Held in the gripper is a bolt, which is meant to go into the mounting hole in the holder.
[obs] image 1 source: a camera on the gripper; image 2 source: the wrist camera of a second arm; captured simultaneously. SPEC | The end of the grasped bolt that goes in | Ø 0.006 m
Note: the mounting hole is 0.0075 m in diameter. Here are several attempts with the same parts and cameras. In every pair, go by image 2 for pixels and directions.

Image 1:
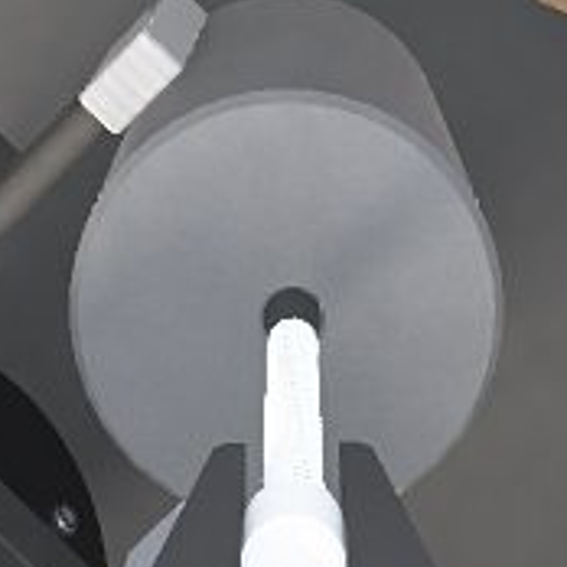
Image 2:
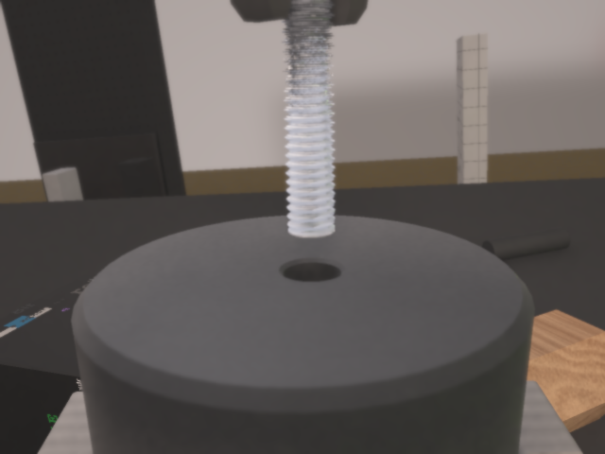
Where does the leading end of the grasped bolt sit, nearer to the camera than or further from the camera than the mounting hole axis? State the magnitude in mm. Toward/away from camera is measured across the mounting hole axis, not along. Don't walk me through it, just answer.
0.0 mm

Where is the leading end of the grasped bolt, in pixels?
(311, 231)

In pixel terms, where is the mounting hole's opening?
(312, 269)

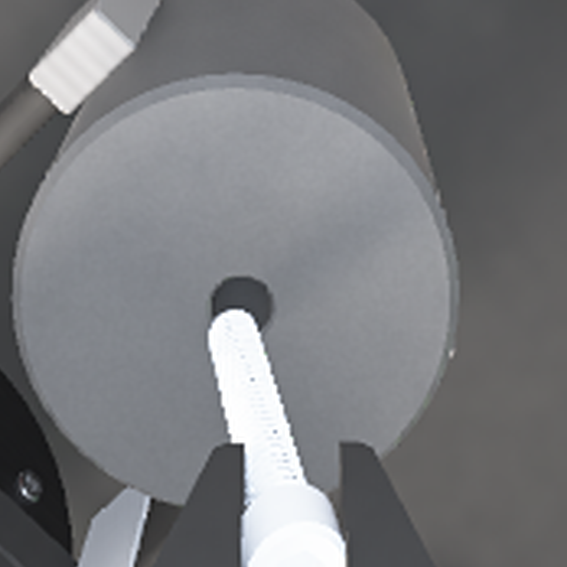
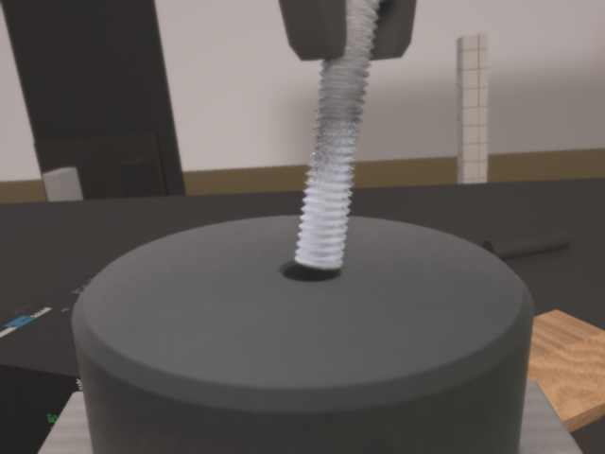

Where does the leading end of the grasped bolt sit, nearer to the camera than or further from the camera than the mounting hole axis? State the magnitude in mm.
Nearer, 2.1 mm

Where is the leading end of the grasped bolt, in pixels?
(318, 263)

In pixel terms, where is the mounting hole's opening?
(312, 269)

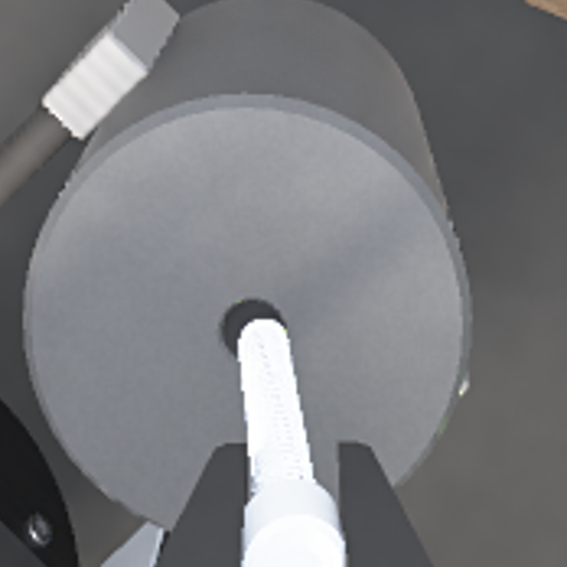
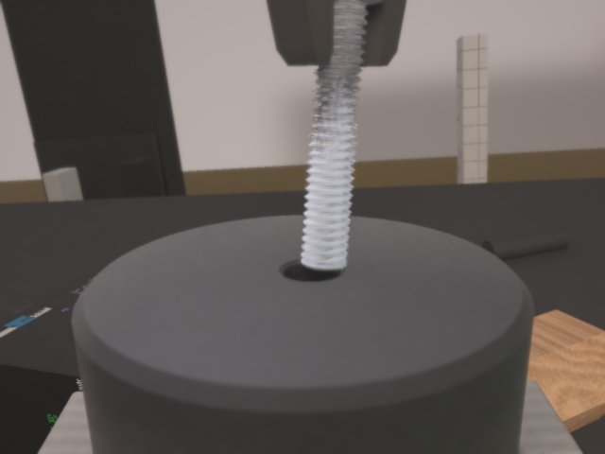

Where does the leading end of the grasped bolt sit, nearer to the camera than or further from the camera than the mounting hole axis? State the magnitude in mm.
Further, 0.4 mm

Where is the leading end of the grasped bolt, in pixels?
(323, 264)

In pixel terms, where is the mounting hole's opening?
(312, 269)

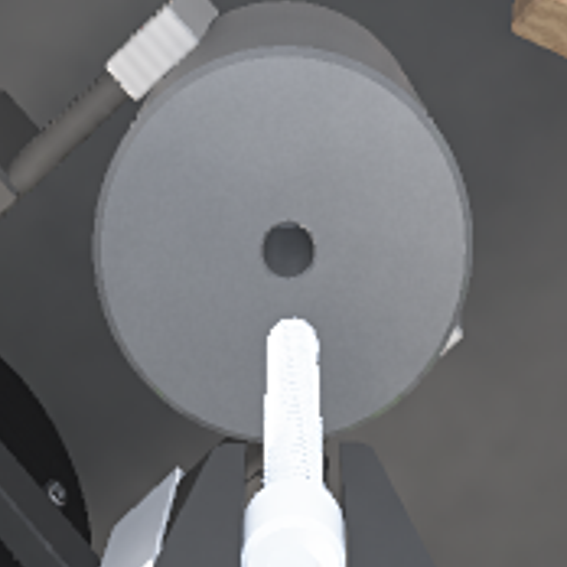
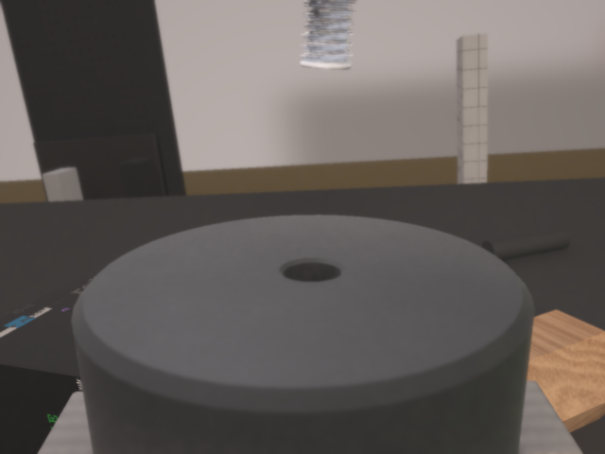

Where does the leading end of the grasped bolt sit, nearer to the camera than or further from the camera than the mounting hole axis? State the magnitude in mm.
Nearer, 1.2 mm

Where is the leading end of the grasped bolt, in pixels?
(325, 67)

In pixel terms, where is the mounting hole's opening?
(312, 269)

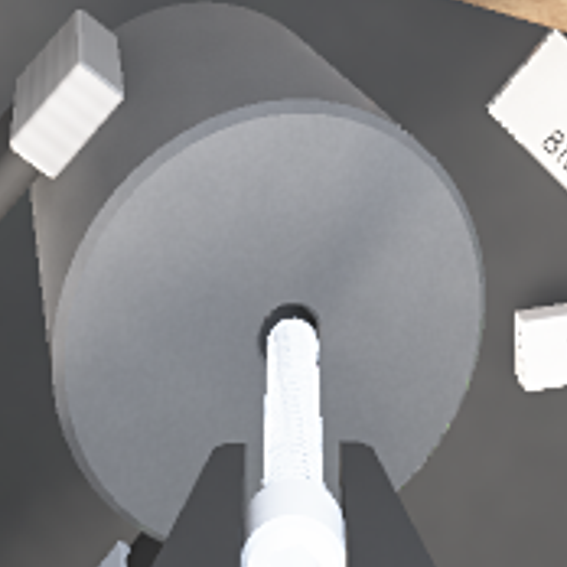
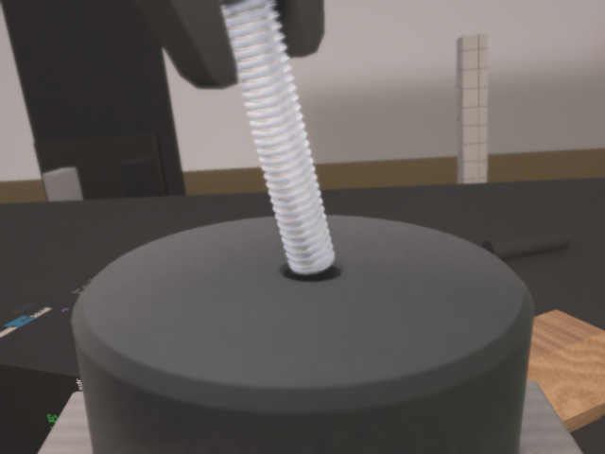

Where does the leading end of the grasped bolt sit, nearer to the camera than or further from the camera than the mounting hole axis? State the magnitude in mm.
Further, 0.1 mm

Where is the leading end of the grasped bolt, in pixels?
(312, 262)

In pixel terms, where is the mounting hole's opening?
(312, 269)
